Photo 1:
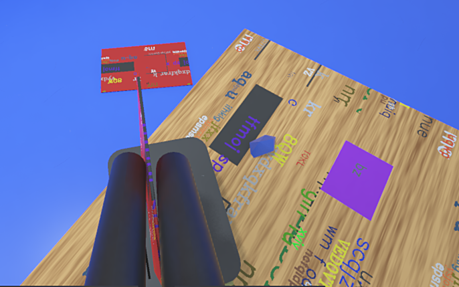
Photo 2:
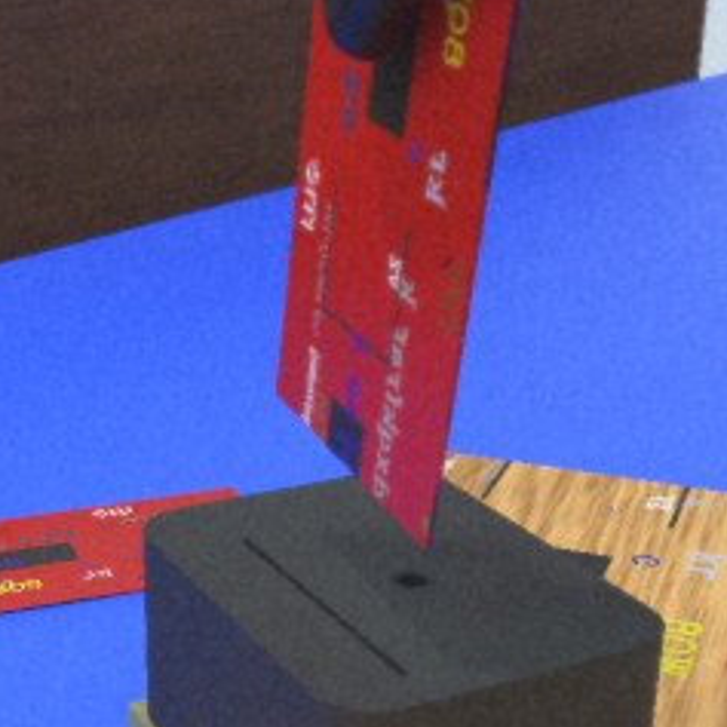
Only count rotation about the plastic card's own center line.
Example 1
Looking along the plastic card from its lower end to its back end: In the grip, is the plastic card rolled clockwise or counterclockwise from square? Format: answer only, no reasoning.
clockwise
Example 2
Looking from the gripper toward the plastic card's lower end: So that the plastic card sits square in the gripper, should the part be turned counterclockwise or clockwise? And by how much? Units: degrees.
clockwise, 6.8 degrees
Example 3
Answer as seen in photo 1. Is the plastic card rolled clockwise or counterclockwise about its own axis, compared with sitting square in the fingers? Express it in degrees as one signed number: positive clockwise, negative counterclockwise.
-6.8
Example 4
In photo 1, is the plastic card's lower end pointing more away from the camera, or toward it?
away
